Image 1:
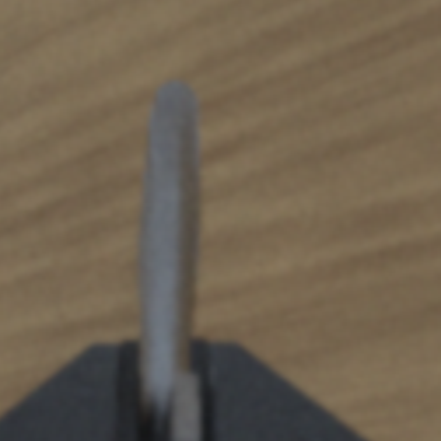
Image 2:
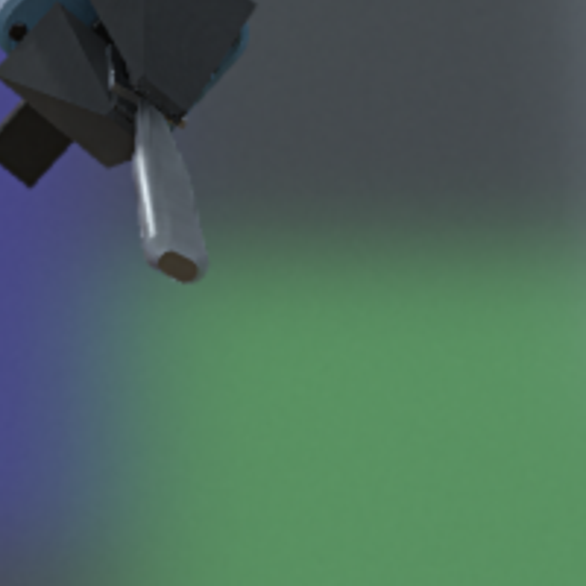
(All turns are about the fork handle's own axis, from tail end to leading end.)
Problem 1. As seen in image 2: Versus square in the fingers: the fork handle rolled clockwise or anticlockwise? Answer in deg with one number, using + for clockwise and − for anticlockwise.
-12
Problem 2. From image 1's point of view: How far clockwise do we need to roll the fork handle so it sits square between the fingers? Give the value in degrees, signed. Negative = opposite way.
-12
